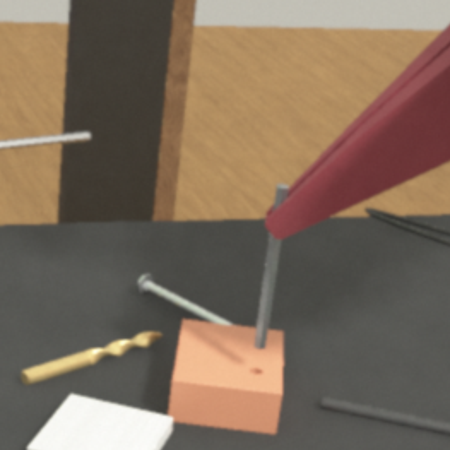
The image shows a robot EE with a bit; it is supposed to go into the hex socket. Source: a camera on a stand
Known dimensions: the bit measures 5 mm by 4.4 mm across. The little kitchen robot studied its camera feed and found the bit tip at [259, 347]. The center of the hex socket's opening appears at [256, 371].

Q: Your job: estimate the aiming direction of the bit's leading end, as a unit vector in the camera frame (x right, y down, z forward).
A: [-0.09, 0.86, 0.50]

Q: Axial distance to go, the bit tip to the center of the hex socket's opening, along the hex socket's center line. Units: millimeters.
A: 10.1 mm

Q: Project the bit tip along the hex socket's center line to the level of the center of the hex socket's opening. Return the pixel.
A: [256, 371]

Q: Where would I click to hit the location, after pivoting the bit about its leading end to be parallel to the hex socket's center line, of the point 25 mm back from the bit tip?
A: [268, 287]

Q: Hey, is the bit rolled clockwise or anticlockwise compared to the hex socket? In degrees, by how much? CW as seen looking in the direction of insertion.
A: Hard to tell from this view: somewhere between 22.0° clockwise and 38.0° anticlockwise. I'd look again from closer, or from another side.

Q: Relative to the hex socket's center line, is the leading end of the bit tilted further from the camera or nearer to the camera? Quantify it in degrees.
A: 3.1° nearer

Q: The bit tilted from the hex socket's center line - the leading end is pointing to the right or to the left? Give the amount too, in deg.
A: 0.3° right

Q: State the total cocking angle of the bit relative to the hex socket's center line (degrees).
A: 3.2
